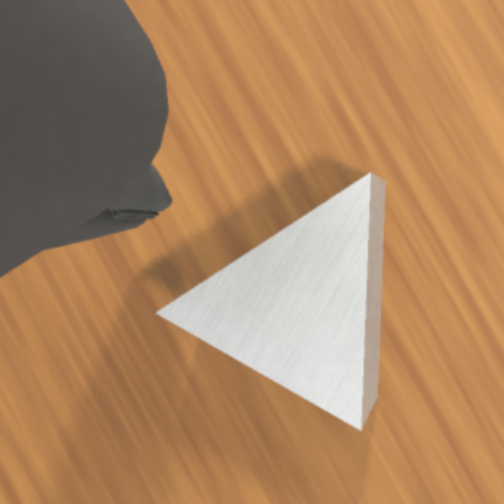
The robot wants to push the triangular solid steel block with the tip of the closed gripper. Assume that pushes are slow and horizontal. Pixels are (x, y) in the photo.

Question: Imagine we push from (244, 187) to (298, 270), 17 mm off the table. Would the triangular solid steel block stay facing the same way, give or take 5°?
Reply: Yes.
